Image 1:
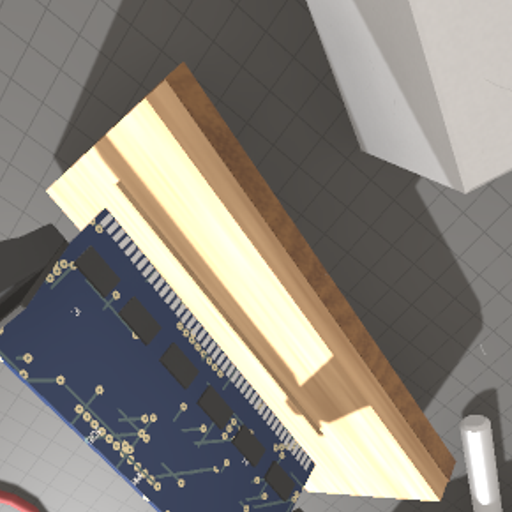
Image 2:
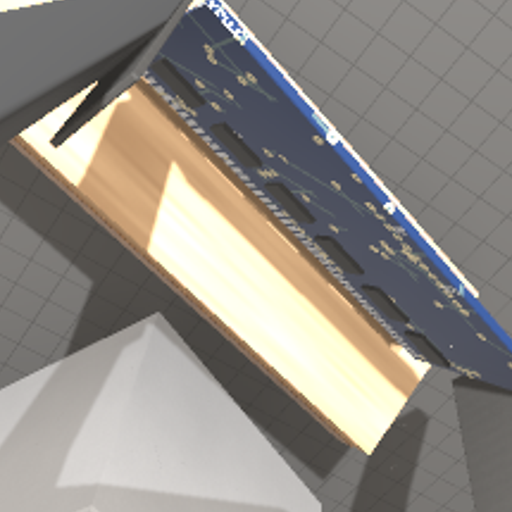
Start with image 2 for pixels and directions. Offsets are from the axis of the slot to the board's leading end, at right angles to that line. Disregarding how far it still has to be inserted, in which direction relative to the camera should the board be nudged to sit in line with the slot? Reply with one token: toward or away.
away
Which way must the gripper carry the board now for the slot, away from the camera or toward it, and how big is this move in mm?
Away from the camera, 1.9 mm.
